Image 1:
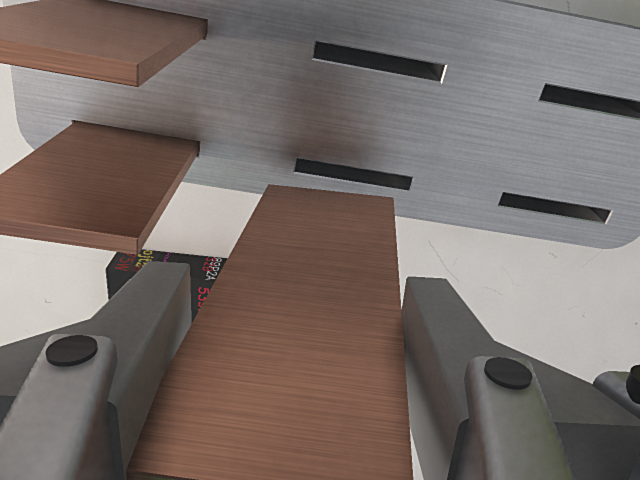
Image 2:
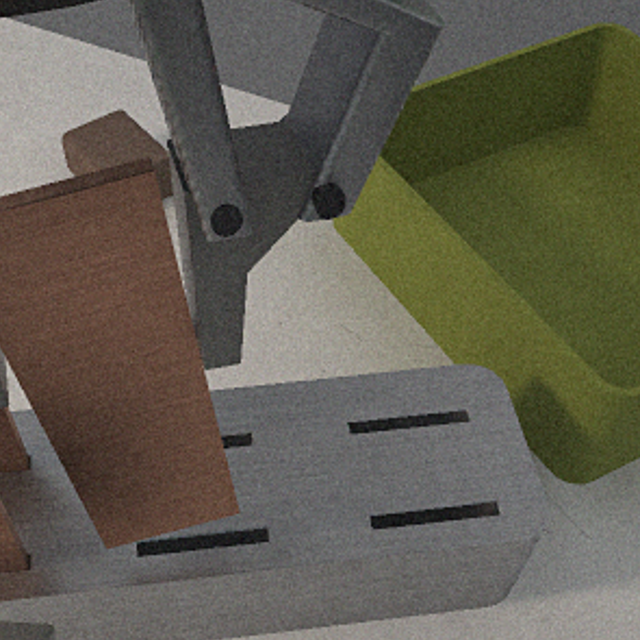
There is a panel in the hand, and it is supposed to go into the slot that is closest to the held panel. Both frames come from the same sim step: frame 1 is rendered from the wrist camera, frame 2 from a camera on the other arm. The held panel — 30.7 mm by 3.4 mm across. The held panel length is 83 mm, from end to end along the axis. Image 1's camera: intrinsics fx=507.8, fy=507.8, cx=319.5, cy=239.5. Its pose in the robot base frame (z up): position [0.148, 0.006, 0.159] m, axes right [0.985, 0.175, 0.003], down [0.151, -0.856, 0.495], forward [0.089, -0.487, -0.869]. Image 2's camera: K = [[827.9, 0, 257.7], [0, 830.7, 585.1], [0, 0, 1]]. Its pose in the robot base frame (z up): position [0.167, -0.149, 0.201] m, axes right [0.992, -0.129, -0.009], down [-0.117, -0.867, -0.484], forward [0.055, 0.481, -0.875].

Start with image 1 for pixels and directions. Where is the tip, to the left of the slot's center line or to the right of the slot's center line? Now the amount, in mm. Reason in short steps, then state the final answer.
Tip at (330, 196), slot at (353, 175)
Gap along the axis ≈ 11.3 mm
Pushed straight in, it lands at (329, 178)
Its miss has a component of 25.0 px to the left
Scale that way ≈ 3.79 px/mm
Offset = 25.0 / 3.79 = 6.6 mm
Answer: 6.6 mm left
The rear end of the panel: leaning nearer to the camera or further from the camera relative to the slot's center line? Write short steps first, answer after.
Tip at (330, 196)
50 mm back along its center line: (303, 314)
If it were straight, that would be at (336, 328)
The difference has a component of 15.4 px nearer to the camera
At about 4.98 px/mm, that's 15.4 / 4.98 = 3.1 mm
Its rear end leans asin(3.1 / 50) = 4° that way, so its tip points further from the camera
Answer: Nearer
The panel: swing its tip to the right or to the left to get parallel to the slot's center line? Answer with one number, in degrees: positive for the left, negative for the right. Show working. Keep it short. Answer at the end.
Tip at (330, 196)
50 mm back along its center line: (303, 314)
If it were straight, that would be at (336, 328)
The difference has a component of 30.9 px to the left
At about 6.27 px/mm, that's 30.9 / 6.27 = 4.9 mm
Its rear end leans asin(4.9 / 50) = 6° that way, so its tip points to the right
Answer: +6
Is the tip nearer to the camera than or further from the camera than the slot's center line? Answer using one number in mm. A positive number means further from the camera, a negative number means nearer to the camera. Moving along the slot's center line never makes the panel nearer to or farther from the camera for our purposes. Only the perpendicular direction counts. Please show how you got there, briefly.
Image 1: tip at (330, 196), slot at (353, 175)
Image 2: tip at (172, 525), slot at (202, 541)
Let g be the gap along the axis, d the offset away from image 1's camera, and s the offset to the right in image 1
s ≈ -6.6 mm
In image 1 it looks 4.2 mm out along the axis: 0.39 g + 0.92 d + 0.06 s = 4.2
In image 2 it looks 4.3 mm out along the axis: 0.53 g - 0.81 d + 0.23 s = 4.3
Solving: g = 11.3 mm, d = 0.2 mm
Answer: +0.2
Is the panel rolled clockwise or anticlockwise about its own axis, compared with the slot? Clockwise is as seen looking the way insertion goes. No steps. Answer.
Anticlockwise
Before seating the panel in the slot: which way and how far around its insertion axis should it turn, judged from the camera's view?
clockwise 6°
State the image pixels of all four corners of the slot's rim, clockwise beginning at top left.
(296, 158), (413, 177), (409, 191), (294, 172)
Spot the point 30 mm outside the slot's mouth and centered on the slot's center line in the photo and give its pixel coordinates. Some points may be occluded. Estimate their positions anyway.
(362, 229)
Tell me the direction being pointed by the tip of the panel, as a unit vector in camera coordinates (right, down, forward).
[0.10, -0.45, 0.89]
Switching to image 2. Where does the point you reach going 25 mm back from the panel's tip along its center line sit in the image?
(145, 455)
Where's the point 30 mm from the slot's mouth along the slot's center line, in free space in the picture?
(192, 463)
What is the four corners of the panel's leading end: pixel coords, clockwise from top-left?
(104, 537), (237, 502), (240, 513), (107, 549)
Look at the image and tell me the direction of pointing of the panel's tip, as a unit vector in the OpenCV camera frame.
[0.12, 0.49, 0.86]
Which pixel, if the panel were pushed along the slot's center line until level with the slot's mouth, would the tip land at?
(177, 552)
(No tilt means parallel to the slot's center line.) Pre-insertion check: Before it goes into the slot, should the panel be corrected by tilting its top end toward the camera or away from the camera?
Its top end should be tilted 2° toward the camera.
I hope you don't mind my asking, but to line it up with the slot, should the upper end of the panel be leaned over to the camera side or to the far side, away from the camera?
Camera side
